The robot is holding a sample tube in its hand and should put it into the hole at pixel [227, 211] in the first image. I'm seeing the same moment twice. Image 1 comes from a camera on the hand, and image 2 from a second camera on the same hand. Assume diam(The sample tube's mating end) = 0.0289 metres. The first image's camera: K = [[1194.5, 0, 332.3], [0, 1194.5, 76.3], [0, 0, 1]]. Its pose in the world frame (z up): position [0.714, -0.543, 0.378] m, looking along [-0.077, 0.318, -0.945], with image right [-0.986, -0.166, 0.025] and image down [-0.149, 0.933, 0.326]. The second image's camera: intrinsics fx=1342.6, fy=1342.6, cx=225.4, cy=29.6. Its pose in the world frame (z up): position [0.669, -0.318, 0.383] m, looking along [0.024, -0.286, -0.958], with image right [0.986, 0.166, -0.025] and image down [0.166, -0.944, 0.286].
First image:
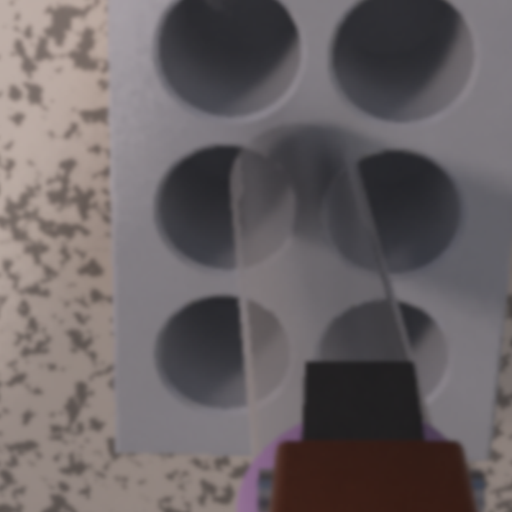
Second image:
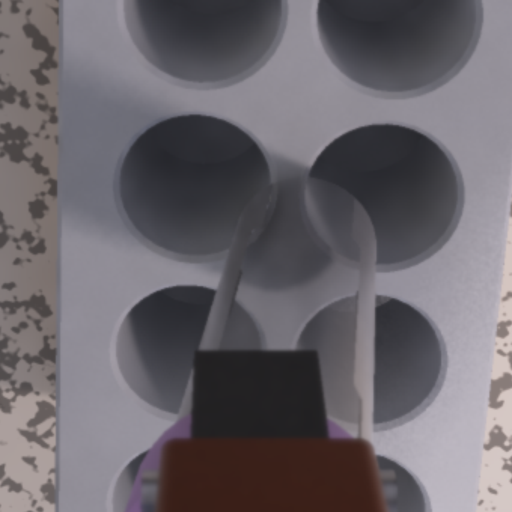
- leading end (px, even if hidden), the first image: (294, 179)
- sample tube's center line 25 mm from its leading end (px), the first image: (305, 237)
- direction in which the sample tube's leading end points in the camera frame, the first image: [-0.12, -0.40, 0.91]
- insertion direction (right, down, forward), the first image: [-0.02, -0.33, 0.94]
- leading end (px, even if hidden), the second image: (305, 243)
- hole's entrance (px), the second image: (381, 197)
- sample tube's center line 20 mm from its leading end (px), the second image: (299, 281)
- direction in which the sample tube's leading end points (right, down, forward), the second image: [0.12, -0.21, 0.97]
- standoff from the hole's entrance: 2.7 mm
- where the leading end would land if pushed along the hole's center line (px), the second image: (304, 237)
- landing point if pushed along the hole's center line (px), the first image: (294, 174)

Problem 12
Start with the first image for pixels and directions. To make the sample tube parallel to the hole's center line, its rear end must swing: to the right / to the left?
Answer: left

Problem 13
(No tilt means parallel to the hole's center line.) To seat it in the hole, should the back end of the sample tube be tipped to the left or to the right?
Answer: left

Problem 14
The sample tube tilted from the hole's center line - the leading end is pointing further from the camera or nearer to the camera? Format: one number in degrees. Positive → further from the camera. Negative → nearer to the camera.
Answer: -4

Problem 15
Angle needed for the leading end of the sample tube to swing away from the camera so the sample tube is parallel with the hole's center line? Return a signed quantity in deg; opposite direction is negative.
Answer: 4

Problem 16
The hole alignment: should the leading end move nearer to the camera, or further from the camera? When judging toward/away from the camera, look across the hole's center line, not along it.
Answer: further

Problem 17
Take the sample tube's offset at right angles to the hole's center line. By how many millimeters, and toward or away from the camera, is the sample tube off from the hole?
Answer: 10.3 mm toward the camera.
